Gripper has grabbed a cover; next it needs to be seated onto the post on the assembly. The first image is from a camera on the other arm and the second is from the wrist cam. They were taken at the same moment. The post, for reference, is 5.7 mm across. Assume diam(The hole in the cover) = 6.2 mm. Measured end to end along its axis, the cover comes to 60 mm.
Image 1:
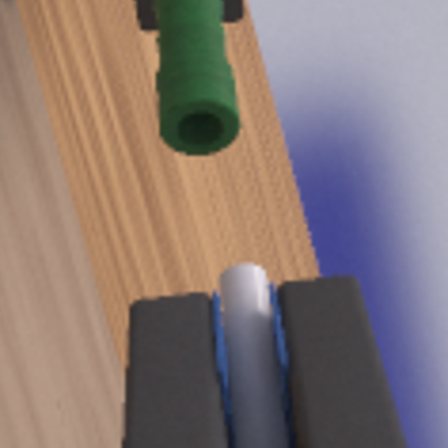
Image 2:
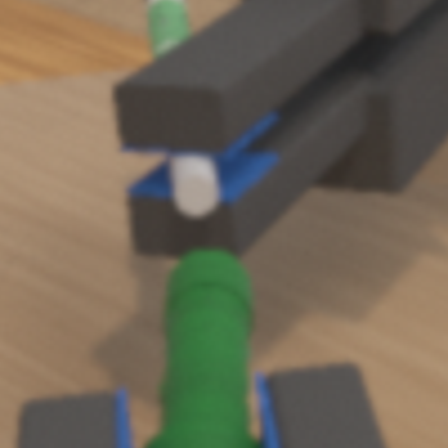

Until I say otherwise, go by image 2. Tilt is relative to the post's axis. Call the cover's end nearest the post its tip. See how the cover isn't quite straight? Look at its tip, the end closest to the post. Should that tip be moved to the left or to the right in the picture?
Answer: Left
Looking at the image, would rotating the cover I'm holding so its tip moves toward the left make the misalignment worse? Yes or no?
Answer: No
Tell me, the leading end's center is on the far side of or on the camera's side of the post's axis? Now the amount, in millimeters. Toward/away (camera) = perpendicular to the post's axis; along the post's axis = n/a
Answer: Far side, 3.1 mm
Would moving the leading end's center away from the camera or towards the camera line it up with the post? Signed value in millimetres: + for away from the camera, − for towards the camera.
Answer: -3.1
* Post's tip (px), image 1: x=242, y=277
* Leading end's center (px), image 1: x=199, y=129
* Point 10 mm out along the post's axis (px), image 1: x=234, y=210
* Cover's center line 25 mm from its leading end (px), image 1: x=187, y=4
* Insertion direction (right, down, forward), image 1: [0.12, 0.82, -0.56]
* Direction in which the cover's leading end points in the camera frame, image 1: [0.11, 0.77, -0.62]
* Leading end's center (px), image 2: x=208, y=288
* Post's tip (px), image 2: x=196, y=194
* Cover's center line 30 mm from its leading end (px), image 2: x=206, y=409
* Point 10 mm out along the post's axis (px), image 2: x=201, y=222
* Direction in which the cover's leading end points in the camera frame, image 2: [-0.03, -0.44, 0.90]
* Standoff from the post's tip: 23.8 mm
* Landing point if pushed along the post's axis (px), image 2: x=197, y=216
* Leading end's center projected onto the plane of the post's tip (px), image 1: x=216, y=281
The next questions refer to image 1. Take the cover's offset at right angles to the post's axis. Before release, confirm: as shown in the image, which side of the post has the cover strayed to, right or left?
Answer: Left
